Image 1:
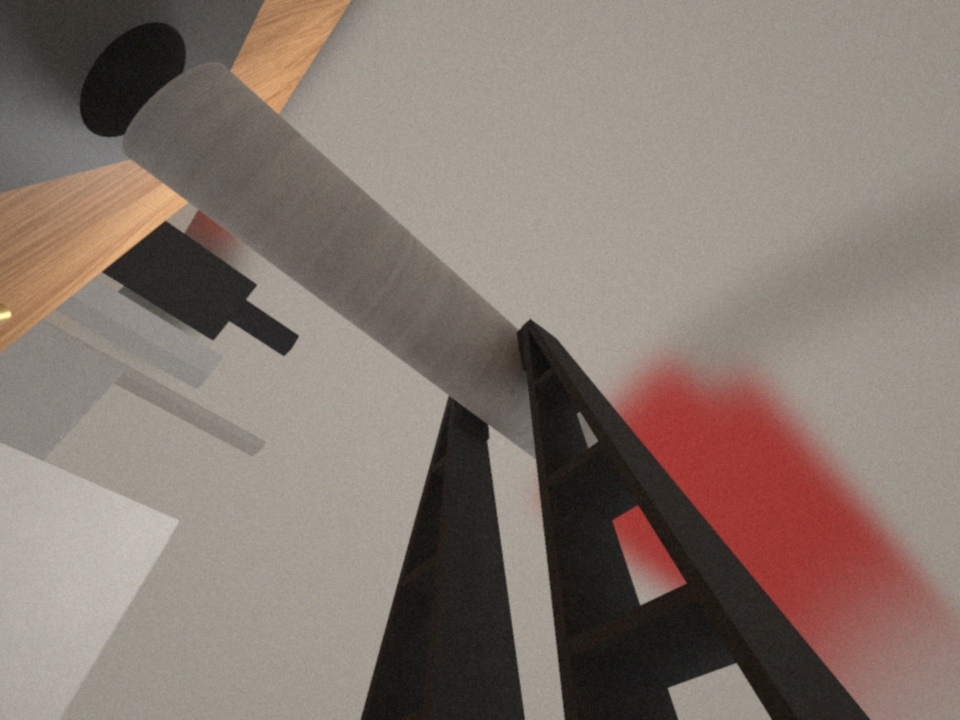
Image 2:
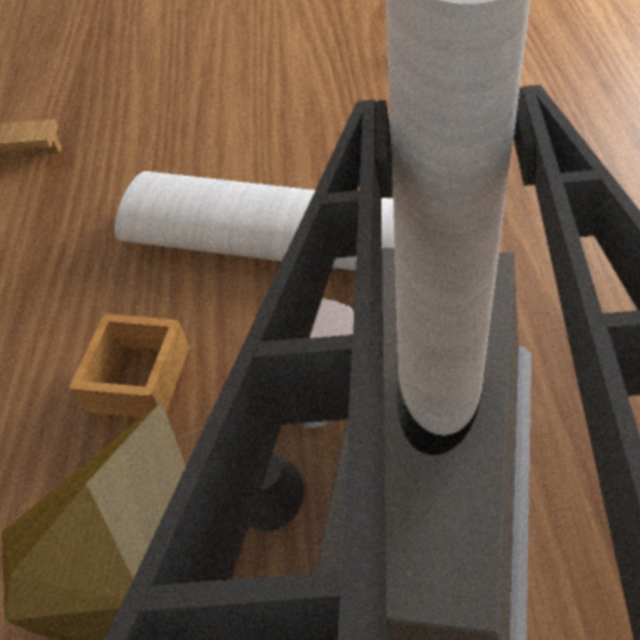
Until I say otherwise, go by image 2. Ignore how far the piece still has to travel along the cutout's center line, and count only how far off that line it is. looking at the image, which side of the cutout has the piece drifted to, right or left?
right

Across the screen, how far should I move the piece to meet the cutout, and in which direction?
1 mm to the left

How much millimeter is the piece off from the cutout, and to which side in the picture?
1 mm to the right

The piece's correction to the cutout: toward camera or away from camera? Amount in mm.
Toward camera, 2 mm.

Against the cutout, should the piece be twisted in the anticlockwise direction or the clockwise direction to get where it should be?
clockwise

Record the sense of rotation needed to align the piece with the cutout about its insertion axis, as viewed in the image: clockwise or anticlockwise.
clockwise

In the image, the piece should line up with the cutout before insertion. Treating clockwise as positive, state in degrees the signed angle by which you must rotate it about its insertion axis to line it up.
+10°

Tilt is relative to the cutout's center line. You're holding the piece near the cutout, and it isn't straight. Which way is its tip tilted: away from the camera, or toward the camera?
away

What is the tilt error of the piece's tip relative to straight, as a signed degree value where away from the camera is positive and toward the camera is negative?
+2°

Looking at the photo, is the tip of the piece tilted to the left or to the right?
To the left.
